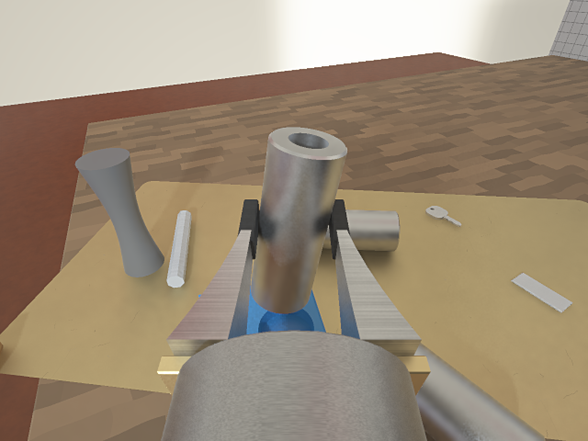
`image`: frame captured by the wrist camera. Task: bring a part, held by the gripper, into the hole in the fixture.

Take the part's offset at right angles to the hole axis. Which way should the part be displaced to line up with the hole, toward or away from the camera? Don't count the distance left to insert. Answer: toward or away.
toward
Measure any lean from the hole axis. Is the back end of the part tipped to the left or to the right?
right
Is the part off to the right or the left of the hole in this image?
The left
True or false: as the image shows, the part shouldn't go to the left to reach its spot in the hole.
True
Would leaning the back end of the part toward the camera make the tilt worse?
No
